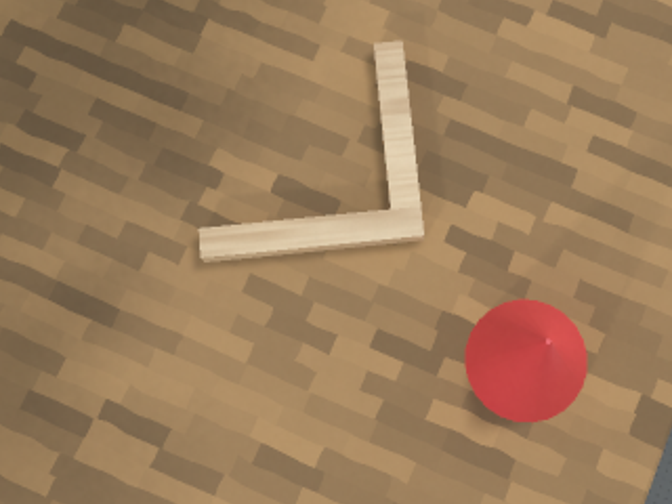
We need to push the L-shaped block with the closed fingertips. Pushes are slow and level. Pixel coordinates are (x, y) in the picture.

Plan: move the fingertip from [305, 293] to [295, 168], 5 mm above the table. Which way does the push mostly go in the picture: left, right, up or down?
up

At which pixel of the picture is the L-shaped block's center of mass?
[350, 185]

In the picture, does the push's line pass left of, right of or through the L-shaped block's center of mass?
Left of it

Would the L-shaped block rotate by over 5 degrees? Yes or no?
Yes
